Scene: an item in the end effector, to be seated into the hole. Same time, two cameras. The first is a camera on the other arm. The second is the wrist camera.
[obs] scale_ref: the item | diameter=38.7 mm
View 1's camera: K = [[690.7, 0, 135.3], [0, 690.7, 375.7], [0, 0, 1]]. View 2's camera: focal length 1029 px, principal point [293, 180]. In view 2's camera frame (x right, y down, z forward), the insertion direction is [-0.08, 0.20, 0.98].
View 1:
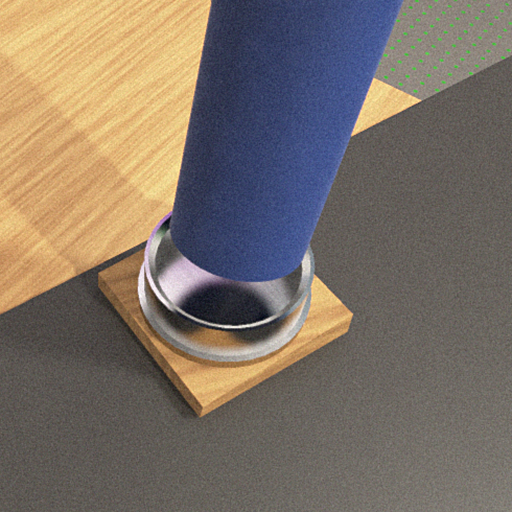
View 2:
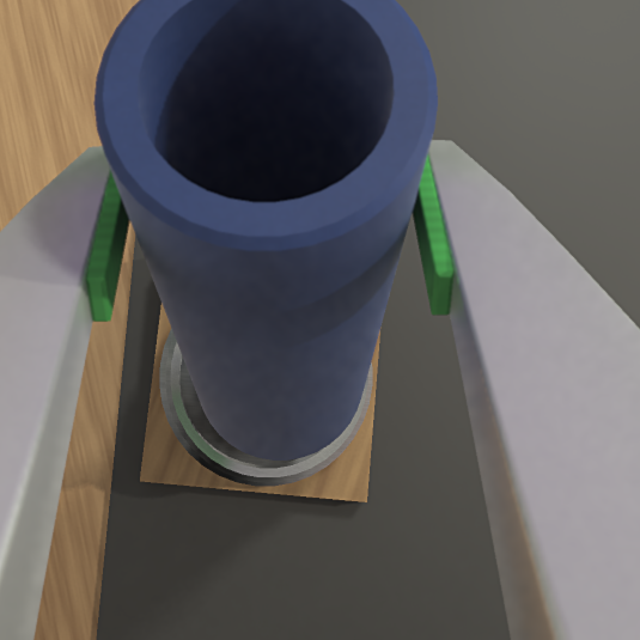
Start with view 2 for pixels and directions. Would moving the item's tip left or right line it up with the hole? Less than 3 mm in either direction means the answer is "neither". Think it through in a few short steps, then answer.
Tip at [280, 374], hole at [269, 375]
Gap along the axis ≈ 12.8 mm
Pushed straight in, it lands at [276, 375]
Its miss has a component of 6.8 px right
Scale that way ≈ 4.1 px/mm
Offset = 6.8 / 4.1 = 1.7 mm
Answer: neither

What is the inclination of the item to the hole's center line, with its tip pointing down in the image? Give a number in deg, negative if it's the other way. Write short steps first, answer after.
Tip at [280, 374]
50 mm back along its center line: [277, 310]
If it were straight, that would be at [299, 371]
The difference has a component of 61.2 px up in the image
At about 5.46 px/mm, that's 61.2 / 5.46 = 11.2 mm
Its back end leans asin(11.2 / 50) = 13° that way, so its tip points down in the image
Answer: +13

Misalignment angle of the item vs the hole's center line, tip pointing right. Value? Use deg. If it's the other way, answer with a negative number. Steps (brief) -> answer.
Tip at [280, 374]
50 mm back along its center line: [277, 310]
If it were straight, that would be at [299, 371]
The difference has a component of 22.0 px left
At about 5.38 px/mm, that's 22.0 / 5.38 = 4.1 mm
Its back end leans asin(4.1 / 50) = 5° that way, so its tip points right
Answer: +5
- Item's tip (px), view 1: [237, 235]
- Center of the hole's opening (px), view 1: [229, 259]
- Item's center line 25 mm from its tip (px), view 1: [260, 156]
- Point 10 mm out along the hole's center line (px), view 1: [232, 237]
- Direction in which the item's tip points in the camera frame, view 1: [-0.11, 0.64, 0.76]
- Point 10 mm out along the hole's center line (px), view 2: [272, 374]
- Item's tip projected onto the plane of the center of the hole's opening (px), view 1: [232, 263]
